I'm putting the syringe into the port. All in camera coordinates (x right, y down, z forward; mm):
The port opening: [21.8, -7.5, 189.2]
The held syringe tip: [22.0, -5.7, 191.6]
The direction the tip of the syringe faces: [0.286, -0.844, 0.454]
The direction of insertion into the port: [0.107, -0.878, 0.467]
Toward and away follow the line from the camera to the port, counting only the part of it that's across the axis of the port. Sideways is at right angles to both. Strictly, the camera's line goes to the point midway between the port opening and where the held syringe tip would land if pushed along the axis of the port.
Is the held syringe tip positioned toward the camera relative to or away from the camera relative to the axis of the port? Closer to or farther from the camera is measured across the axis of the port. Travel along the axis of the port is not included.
Away

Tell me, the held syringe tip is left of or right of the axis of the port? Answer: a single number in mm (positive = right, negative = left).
0.0

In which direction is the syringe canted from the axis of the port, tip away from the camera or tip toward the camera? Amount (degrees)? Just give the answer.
Away, 1°

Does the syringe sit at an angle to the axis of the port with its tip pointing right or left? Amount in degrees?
Right, 10°
